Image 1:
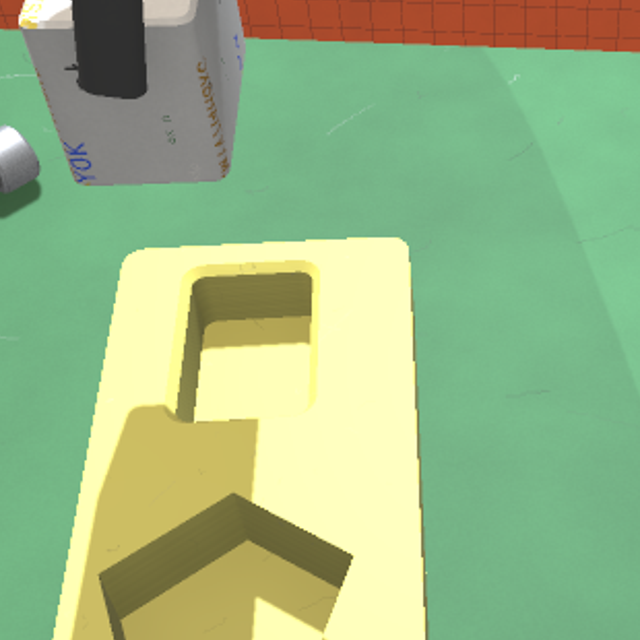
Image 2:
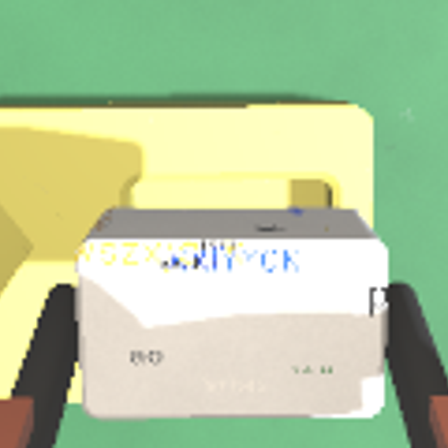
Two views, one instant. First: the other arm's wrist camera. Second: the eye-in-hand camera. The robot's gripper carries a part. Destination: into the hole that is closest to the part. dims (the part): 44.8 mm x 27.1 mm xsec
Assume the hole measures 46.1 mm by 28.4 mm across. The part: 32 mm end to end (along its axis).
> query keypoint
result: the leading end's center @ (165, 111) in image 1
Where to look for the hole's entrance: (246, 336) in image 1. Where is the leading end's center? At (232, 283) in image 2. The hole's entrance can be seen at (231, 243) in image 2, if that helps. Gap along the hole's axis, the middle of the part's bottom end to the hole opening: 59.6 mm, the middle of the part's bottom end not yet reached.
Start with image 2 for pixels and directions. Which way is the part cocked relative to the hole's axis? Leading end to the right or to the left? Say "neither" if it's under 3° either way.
neither
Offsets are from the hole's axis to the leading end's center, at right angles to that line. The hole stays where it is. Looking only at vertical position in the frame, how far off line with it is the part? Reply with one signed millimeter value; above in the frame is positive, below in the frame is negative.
+4 mm
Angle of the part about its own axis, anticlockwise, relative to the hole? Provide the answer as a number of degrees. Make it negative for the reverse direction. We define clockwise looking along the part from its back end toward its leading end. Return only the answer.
-1
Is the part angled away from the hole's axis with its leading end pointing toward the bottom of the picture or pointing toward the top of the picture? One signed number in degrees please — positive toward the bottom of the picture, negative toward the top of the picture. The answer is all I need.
0
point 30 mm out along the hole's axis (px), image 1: (220, 233)
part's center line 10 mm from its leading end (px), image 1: (153, 64)
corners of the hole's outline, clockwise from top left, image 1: (190, 271), (311, 264), (306, 408), (172, 416)
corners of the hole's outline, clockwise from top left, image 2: (127, 182), (333, 180), (332, 302), (132, 305)
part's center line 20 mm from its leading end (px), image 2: (232, 312)
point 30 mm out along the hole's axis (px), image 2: (232, 271)
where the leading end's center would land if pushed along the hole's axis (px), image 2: (231, 224)
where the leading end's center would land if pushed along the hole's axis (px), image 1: (226, 337)
